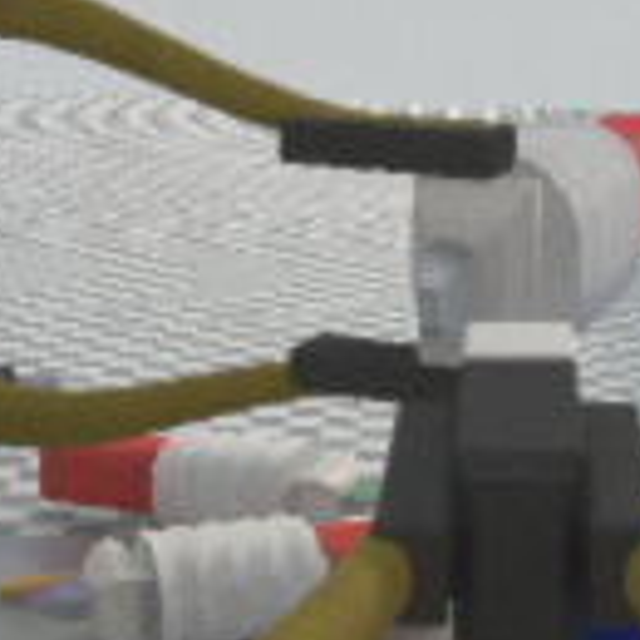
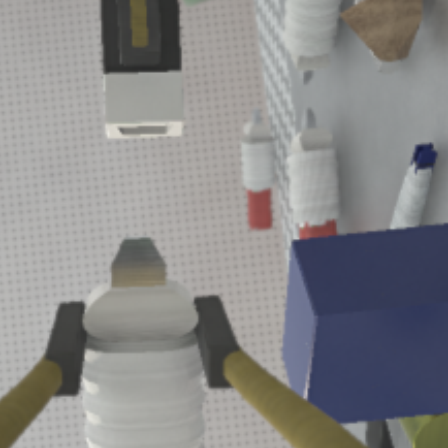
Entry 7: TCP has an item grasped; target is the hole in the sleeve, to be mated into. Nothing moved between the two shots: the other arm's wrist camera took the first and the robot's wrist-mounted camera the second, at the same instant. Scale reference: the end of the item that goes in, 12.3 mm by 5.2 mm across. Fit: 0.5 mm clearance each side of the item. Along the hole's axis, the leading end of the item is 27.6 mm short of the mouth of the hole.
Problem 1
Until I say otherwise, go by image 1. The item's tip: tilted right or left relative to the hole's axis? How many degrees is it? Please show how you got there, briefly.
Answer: Tip at [428, 308]
50 mm back along its center line: [558, 222]
If it were straight, that would be at [445, 218]
The difference has a component of 112.2 px right
At about 6.72 px/mm, that's 112.2 / 6.72 = 16.7 mm
Its tail end leans asin(16.7 / 50) = 20° that way, so its tip points left
Final answer: Left, 20°
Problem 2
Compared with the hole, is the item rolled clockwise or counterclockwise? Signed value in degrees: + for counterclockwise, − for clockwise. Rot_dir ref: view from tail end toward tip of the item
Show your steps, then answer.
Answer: Across its tip, its midline runs from [427, 285] to [428, 331]
Matched to the hole, that would run from [427, 285] to [428, 331]
So it's rolled about 0°
Final answer: 0
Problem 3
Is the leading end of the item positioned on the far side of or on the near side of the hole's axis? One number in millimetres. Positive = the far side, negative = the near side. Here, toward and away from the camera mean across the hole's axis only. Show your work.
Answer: Image 1: tip at [428, 308], hole at [518, 406]
Image 2: tip at [137, 237], hole at [145, 130]
Let g be the gap along the axis, d the offset away from image 1's camera, and s the offset to the right in image 1
s ≈ -11.3 mm
In image 1 it looks 11.8 mm out along the axis: 0.32 g - 0.94 d - 0.09 s = 11.8
In image 2 it looks 22.9 mm out along the axis: 0.95 g - 0.02 d + 0.31 s = 22.9
Solving: g = 27.8 mm, d = -2.0 mm
Final answer: -2.0
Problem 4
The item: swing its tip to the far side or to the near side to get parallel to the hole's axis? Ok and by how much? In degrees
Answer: Near side, 2°
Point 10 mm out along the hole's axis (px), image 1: [518, 377]
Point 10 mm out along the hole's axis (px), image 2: [146, 171]
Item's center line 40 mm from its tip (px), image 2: [144, 402]
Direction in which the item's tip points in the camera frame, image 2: [-0.03, -0.96, -0.29]
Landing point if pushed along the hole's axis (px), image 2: [131, 115]
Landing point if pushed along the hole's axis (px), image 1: [414, 378]
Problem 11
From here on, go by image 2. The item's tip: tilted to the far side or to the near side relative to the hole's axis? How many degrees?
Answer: Near side, 20°
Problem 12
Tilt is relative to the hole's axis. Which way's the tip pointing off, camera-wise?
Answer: Toward the camera.
